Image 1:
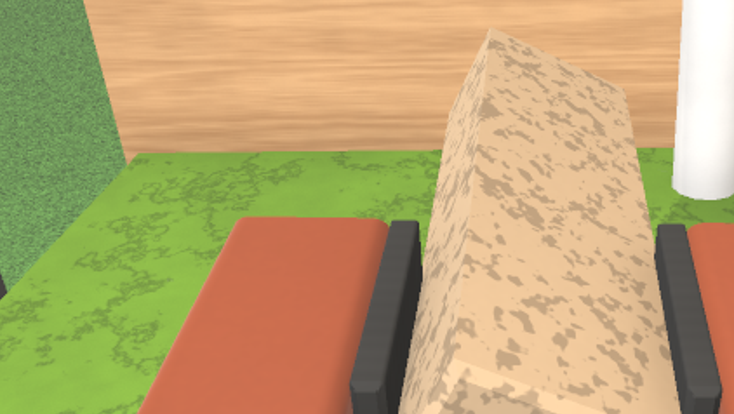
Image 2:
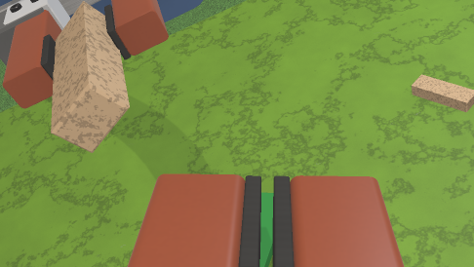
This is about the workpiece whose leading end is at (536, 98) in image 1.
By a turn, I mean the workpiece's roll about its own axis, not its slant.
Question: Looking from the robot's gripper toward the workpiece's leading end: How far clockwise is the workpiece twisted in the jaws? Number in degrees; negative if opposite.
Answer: 26

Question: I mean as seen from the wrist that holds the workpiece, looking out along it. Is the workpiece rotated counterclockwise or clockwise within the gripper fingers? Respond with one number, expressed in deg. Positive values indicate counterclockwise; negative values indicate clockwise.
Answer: -26

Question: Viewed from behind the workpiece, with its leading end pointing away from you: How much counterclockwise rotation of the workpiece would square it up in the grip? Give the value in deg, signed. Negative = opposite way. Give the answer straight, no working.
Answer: 26
